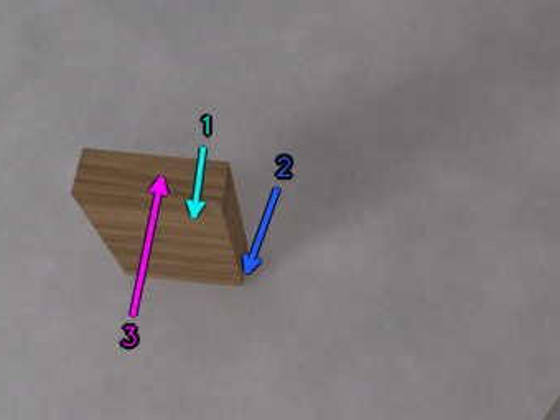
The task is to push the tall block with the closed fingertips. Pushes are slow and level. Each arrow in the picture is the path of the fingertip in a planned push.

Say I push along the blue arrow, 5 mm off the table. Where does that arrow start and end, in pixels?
From [276, 189] to [247, 270]

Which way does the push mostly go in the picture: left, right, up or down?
down

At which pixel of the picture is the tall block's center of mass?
[171, 225]

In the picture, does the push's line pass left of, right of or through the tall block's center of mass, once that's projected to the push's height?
Right of it

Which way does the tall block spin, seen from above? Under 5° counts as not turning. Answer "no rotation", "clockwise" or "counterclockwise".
clockwise
